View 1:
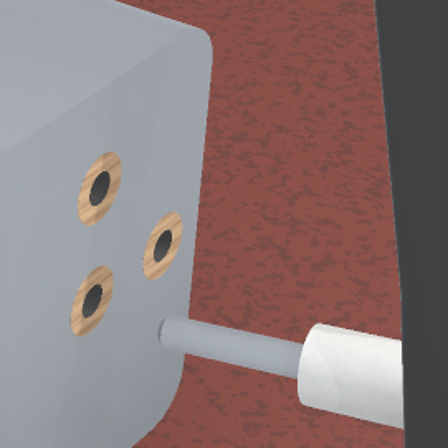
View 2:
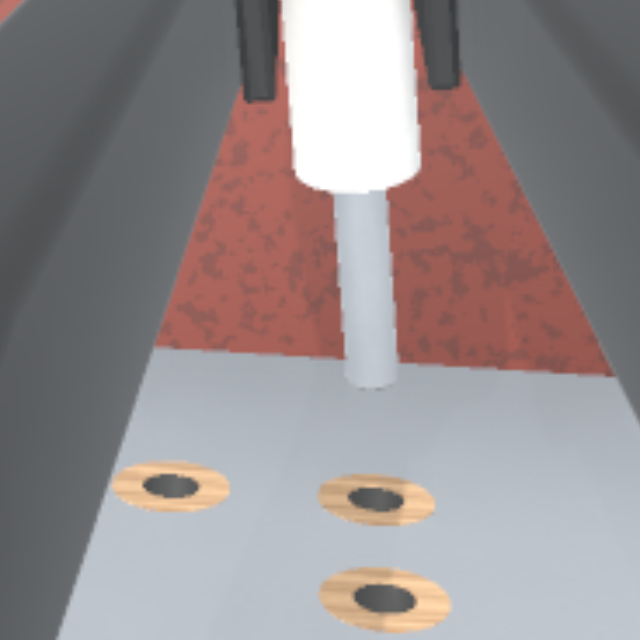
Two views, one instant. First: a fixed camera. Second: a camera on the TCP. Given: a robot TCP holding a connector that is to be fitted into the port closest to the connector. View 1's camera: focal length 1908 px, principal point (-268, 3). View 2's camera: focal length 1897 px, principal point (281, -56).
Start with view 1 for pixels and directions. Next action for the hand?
Tilt the connector's tail end 11° down in the image, pivoting on its tip. Shift the connector 0.9 mm towards the camera. Then guide it straight in.
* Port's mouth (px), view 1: (92, 300)
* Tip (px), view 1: (162, 330)
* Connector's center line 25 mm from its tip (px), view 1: (374, 378)
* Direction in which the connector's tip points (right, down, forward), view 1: [-0.81, -0.11, 0.58]
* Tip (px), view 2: (373, 382)
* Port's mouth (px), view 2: (376, 499)
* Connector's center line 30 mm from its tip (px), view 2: (346, 15)
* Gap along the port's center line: 9.4 mm
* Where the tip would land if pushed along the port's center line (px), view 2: (364, 496)
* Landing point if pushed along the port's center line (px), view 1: (95, 300)

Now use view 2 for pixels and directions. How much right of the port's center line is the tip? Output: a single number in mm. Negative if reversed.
-0.9

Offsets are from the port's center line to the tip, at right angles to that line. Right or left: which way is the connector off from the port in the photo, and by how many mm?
Left, 0.9 mm
